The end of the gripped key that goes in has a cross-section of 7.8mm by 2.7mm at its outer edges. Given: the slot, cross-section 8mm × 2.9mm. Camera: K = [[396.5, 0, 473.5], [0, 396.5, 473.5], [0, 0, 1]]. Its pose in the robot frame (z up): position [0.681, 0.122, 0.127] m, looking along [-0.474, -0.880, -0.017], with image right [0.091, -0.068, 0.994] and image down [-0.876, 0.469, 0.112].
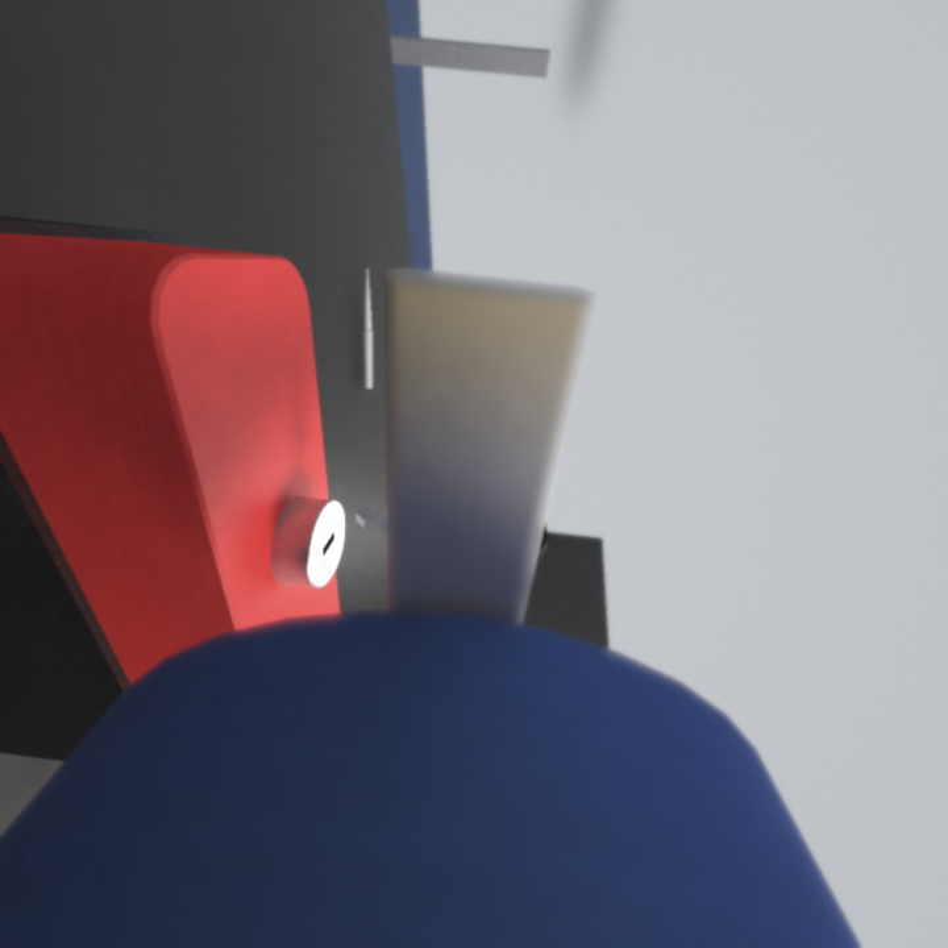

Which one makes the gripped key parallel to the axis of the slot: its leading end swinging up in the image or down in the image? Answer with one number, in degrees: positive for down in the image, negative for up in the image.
-1.5

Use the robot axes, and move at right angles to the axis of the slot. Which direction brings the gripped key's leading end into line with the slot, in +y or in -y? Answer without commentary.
+y

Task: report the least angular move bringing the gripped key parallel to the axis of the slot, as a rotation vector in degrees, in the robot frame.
[-1, -1, 0]

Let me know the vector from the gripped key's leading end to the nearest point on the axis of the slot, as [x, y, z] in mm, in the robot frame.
[-7.1, 4.2, 0.0]

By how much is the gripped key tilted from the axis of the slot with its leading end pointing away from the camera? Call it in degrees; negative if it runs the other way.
-0.7

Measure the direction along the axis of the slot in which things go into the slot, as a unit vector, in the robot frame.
[0.00, 0.00, -1.00]
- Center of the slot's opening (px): [328, 543]
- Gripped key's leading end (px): [357, 514]
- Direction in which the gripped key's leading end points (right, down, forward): [-1.00, -0.09, 0.00]
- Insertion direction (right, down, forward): [-0.99, -0.11, 0.02]
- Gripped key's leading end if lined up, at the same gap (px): [353, 546]
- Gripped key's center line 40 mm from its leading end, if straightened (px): [510, 532]
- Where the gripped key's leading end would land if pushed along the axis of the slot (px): [332, 511]
